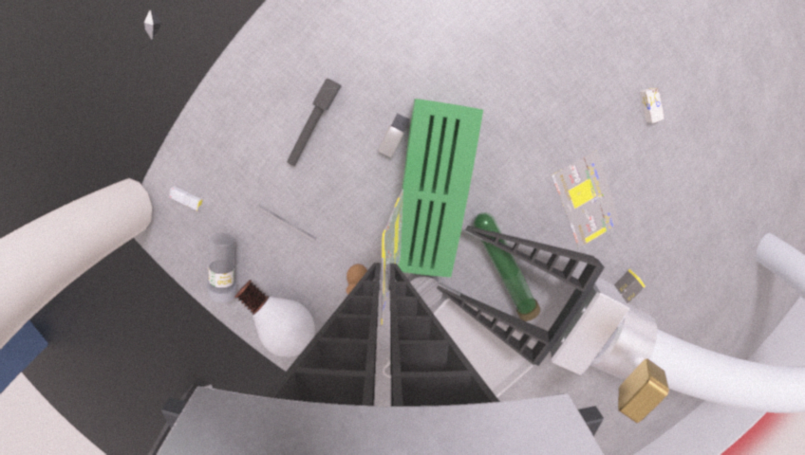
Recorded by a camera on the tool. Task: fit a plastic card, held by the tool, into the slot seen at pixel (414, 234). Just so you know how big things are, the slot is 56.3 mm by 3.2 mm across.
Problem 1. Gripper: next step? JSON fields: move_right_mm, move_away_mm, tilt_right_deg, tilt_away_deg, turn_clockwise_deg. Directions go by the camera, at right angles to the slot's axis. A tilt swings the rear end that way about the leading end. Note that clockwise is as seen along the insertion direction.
{"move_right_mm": 9.8, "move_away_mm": 10.5, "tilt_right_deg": 6, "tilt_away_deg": 0, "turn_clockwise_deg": 5}
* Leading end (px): (401, 224)
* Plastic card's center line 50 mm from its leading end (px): (391, 253)
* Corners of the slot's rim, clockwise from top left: (417, 199), (422, 199), (411, 266), (407, 266)
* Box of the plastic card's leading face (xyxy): [399, 190, 403, 255]
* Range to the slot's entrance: 26.1 cm
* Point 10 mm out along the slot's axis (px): (414, 239)
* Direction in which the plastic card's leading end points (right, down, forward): [0.11, -0.36, 0.93]
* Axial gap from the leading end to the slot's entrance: 0.005 m
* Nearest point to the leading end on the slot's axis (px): (414, 237)
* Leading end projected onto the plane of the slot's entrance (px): (401, 221)
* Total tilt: 6 degrees
